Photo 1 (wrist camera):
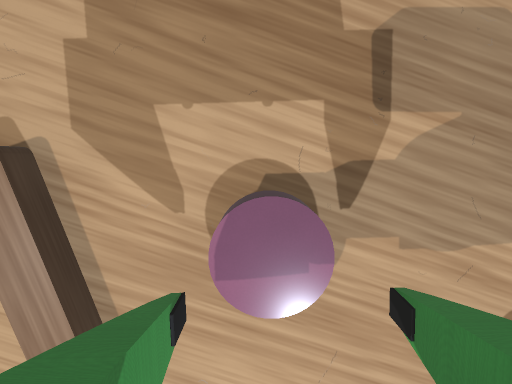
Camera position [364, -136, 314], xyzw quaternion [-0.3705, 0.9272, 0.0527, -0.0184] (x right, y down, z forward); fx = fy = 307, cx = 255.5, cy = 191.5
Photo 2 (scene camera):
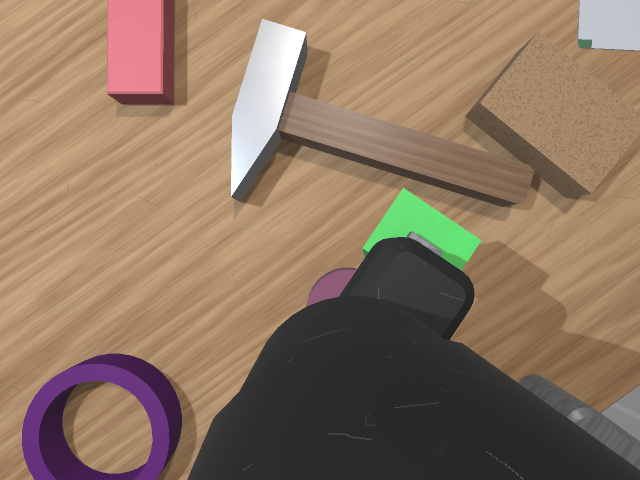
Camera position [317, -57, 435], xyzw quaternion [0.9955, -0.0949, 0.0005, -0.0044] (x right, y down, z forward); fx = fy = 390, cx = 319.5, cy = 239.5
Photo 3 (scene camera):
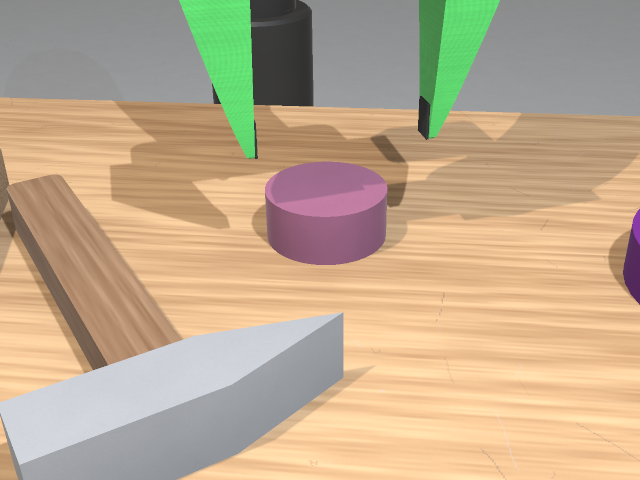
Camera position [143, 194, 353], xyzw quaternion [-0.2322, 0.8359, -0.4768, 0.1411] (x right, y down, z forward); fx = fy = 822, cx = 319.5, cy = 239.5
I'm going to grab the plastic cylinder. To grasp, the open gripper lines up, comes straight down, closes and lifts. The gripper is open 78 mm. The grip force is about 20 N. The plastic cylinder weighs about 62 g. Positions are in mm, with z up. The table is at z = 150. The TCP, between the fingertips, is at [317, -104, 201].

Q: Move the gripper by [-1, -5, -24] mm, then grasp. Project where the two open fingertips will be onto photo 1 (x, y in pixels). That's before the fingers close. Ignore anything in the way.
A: [206, 274] and [376, 270]

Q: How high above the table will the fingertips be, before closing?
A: 28 mm

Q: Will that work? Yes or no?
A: No

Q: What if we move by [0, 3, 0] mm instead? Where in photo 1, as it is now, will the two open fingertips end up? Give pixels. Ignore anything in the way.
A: [181, 310] and [384, 305]

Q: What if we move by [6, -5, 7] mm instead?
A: [178, 293] and [395, 288]
